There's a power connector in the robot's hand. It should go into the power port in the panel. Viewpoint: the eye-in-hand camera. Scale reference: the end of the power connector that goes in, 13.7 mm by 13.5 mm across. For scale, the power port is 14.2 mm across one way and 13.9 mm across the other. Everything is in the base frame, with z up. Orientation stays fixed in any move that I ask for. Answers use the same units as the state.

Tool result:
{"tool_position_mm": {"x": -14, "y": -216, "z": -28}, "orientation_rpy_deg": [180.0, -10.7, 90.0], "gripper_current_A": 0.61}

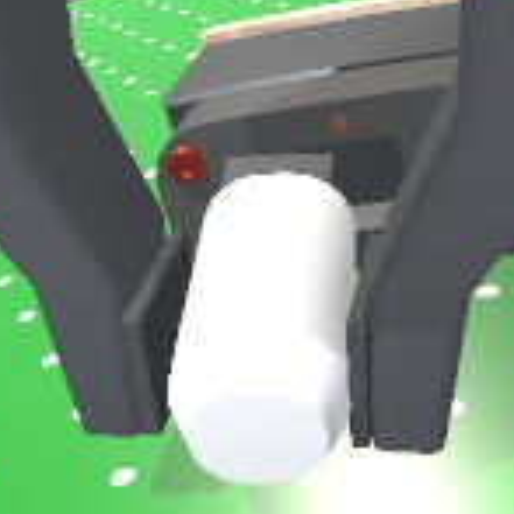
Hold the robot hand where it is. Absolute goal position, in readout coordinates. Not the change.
{"x": -14, "y": -216, "z": -28}
